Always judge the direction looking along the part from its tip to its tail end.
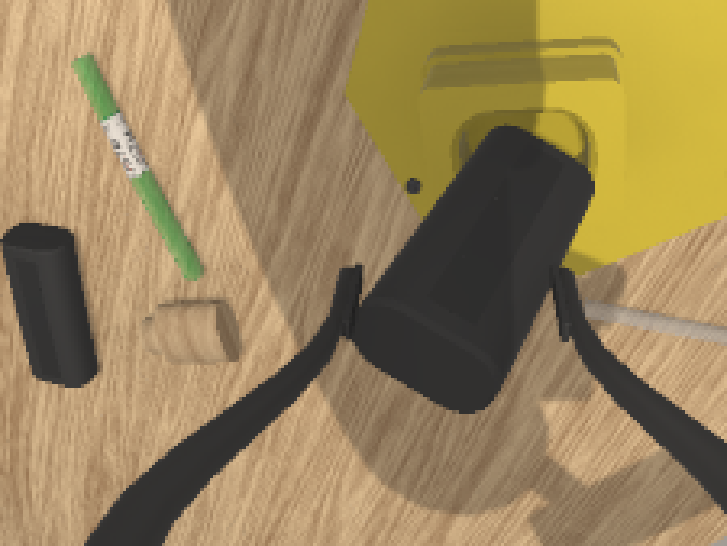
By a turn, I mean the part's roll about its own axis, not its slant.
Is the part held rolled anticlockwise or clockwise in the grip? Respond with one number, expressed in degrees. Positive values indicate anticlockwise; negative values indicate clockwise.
21
